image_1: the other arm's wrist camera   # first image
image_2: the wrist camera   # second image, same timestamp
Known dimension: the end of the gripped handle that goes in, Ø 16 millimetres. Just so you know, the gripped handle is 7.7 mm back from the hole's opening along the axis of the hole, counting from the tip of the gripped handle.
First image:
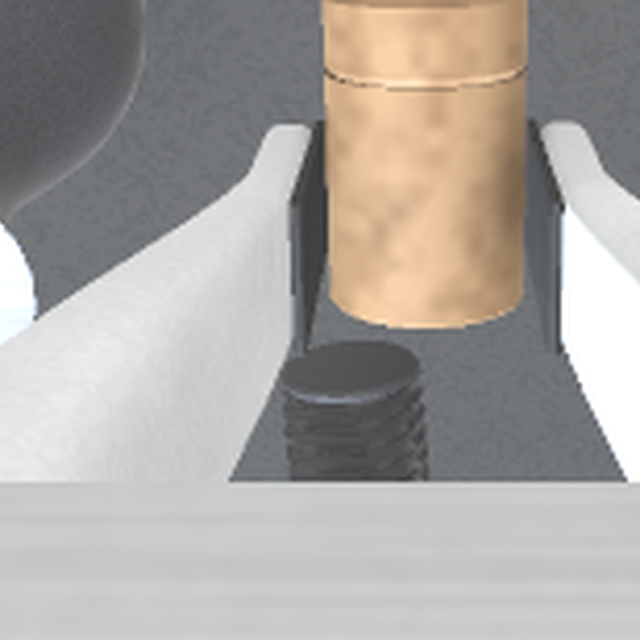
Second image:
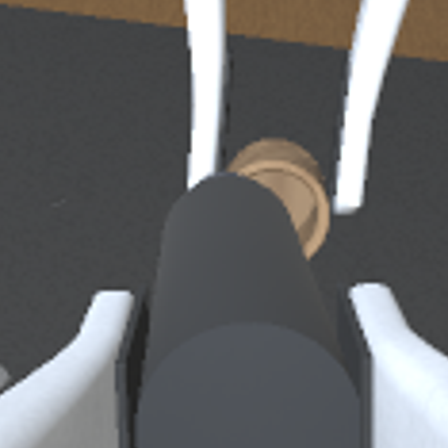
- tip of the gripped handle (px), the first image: (349, 365)
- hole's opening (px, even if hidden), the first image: (426, 294)
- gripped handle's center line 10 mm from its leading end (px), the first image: (357, 448)
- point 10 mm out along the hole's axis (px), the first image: (427, 379)
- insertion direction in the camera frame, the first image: [-0.01, -0.97, -0.26]
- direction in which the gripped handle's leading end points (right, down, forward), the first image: [-0.07, -0.96, -0.25]
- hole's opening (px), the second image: (272, 217)
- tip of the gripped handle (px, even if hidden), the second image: (226, 213)
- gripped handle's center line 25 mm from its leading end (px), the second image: (229, 243)
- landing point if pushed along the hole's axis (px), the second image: (227, 206)
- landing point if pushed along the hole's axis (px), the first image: (348, 298)
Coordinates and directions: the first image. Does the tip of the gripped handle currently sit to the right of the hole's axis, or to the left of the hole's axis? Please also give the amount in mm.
8.5 mm left
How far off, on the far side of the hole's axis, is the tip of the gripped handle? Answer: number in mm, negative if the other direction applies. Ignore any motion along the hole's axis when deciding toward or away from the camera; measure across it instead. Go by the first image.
-1.0
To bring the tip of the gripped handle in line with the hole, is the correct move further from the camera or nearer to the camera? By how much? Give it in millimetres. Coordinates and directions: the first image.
1.0 mm further
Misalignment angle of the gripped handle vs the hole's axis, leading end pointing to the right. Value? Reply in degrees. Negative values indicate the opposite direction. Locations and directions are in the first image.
-4
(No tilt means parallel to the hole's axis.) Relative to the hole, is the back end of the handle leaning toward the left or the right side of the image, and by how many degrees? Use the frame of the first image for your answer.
Toward the right side, 4 degrees
